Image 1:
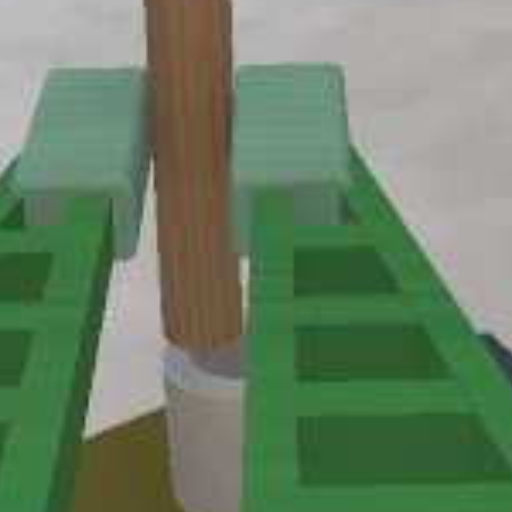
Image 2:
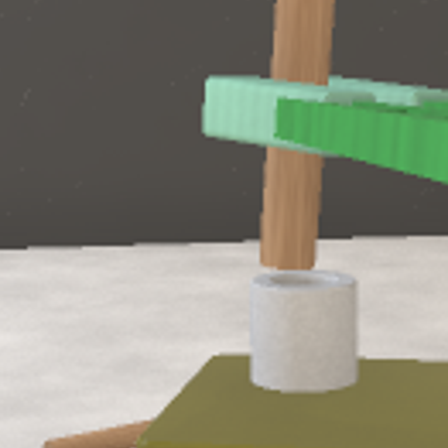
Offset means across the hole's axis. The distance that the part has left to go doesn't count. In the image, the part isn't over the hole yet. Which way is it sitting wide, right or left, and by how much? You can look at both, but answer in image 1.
Left, 3.4 mm

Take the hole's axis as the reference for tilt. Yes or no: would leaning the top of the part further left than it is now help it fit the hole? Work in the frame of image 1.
yes

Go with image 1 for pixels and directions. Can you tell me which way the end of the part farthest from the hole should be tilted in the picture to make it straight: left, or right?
Left

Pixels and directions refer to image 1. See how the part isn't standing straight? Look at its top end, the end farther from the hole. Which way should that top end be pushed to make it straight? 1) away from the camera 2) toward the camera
1
